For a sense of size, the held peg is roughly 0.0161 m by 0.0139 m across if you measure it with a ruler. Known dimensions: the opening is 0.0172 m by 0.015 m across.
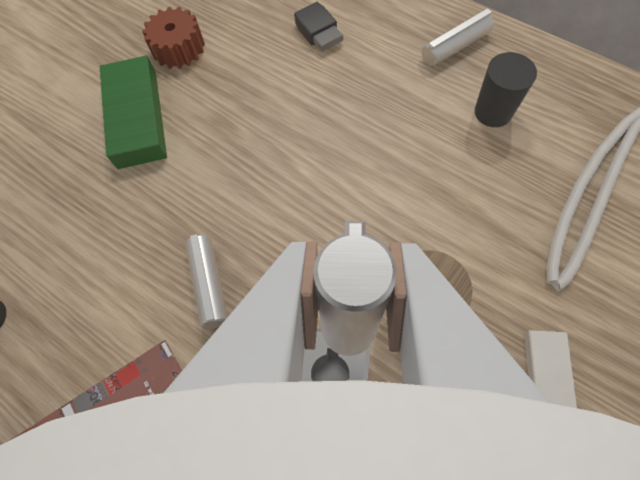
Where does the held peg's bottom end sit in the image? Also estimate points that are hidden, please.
(348, 329)
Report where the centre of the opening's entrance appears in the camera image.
(330, 373)
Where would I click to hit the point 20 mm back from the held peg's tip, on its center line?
(350, 310)
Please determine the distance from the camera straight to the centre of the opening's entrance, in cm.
19.0 cm
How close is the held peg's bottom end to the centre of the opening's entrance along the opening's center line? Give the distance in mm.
Hard to tell when looking along the axis: roughly 56 to 76 mm. A look from the side would settle it.
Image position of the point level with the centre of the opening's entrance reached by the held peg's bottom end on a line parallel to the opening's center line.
(346, 364)
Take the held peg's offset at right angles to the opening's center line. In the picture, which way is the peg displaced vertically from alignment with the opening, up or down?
Up
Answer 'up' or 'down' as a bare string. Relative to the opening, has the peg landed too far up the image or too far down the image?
up
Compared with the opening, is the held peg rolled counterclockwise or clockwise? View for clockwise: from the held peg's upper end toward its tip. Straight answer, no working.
Counterclockwise
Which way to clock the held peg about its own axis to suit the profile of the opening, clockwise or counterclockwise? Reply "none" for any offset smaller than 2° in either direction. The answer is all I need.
Clockwise
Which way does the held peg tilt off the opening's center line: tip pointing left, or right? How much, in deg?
Left, 1°
